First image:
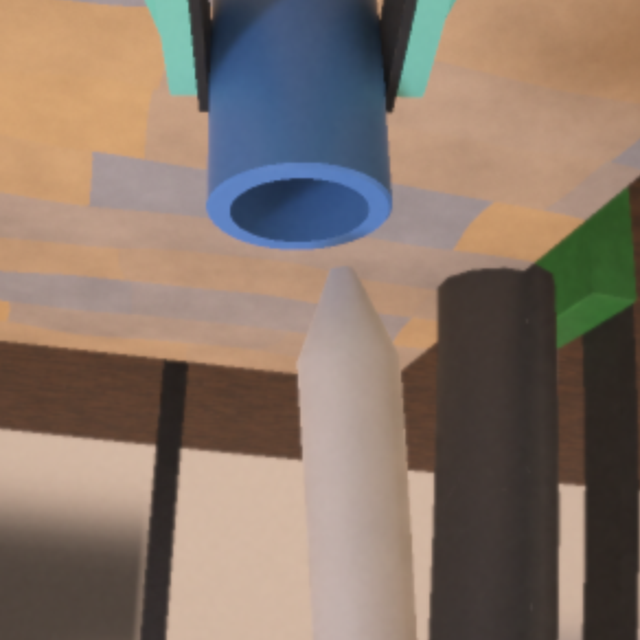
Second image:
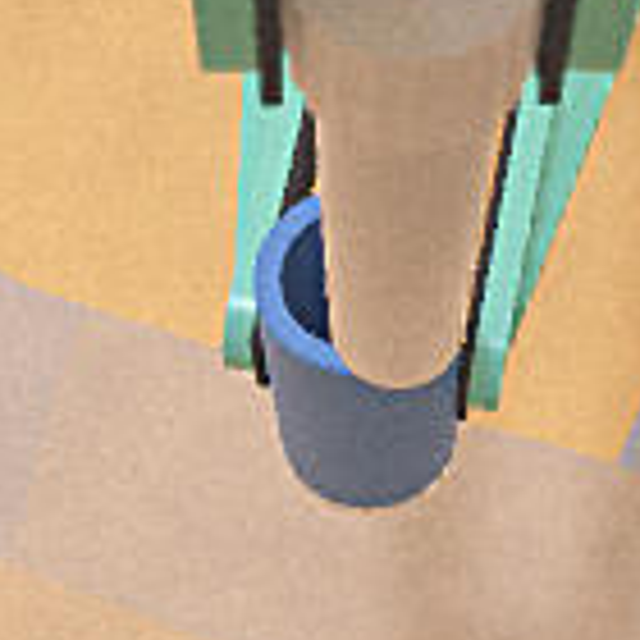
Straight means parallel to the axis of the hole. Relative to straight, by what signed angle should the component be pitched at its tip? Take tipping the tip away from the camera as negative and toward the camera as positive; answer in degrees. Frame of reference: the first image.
-8°
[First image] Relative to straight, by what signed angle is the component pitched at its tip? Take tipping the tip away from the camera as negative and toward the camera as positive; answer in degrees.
+8°
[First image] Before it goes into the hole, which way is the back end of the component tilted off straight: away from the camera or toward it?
The back end is tilted 8° away from the camera.
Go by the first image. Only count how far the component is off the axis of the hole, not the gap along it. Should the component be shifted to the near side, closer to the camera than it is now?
Yes
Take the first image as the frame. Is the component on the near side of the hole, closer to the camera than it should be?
No
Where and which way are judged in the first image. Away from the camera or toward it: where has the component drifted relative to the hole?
Away from it
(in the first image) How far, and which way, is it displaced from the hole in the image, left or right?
4.8 mm right
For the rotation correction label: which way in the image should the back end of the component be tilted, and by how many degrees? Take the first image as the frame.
Left, 2°
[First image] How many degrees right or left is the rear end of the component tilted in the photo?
2° right.
